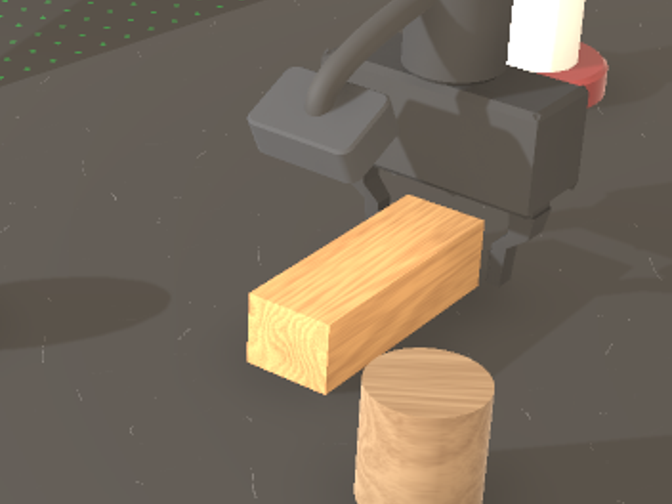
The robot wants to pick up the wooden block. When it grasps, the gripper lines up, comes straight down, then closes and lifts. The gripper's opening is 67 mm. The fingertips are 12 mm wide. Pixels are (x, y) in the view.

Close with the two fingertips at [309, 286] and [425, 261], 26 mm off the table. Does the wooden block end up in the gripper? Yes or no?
No
